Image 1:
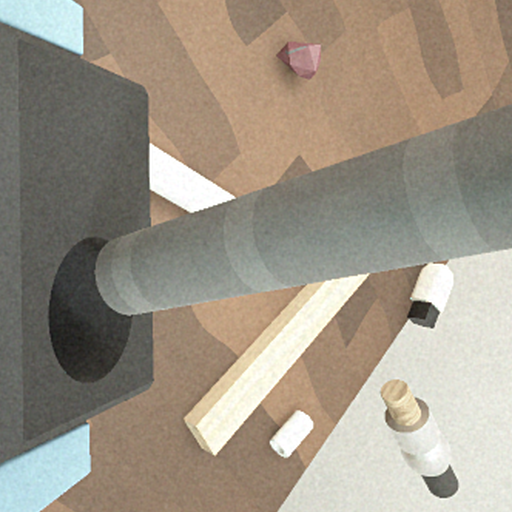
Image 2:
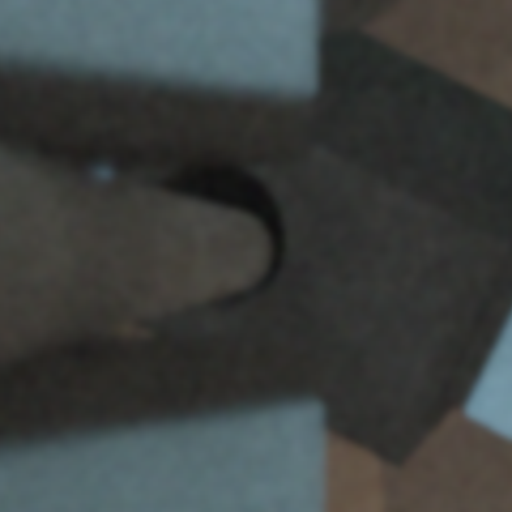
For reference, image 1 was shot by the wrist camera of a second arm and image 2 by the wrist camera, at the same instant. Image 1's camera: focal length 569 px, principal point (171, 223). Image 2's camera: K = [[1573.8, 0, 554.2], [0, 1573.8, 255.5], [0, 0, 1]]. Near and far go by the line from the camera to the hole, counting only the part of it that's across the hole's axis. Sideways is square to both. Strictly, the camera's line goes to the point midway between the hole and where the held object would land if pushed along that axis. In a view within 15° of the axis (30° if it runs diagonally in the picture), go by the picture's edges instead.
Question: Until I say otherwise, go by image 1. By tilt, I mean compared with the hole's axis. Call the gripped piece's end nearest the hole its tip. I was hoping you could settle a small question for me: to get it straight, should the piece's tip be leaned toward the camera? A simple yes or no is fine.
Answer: Yes
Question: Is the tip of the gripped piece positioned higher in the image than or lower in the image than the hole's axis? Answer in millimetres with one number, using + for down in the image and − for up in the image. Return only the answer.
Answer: -3
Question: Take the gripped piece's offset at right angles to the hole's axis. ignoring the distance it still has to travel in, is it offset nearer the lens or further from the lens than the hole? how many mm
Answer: nearer the lens, 1 mm
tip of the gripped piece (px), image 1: (127, 275)
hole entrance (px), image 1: (95, 308)
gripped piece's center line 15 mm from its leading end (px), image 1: (264, 240)
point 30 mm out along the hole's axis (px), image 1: (469, 327)
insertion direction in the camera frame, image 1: [-0.89, 0.03, 0.46]
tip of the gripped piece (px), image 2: (230, 251)
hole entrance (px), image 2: (214, 234)
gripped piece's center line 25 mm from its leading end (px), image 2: (195, 251)
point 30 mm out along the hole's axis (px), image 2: (30, 319)
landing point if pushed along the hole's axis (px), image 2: (249, 241)
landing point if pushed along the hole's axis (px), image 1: (88, 275)
